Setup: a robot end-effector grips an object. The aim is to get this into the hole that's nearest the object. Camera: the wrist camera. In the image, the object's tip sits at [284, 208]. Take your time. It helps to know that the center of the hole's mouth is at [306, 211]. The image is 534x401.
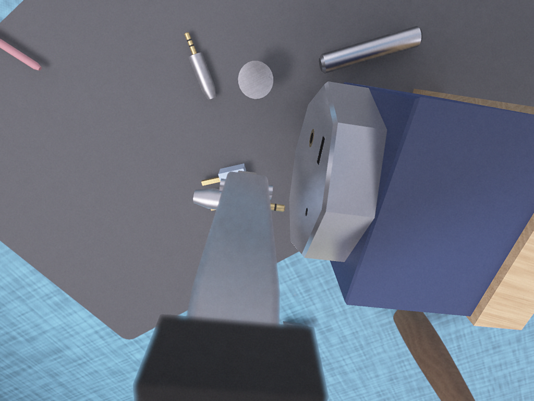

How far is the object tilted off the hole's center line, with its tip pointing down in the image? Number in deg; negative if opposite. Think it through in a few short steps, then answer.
Tip at [284, 208]
30 mm back along its center line: [223, 200]
If it were straight, that would be at [223, 201]
The difference has a component of 0.8 px up in the image
At about 2.07 px/mm, that's 0.8 / 2.07 = 0.4 mm
Its back end leans asin(0.4 / 30) = 1° that way, so its tip points down in the image
Final answer: 1
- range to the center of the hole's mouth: 14.2 cm
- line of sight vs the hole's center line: 77°
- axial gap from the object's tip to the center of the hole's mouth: 10.9 mm
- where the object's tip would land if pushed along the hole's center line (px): [306, 211]
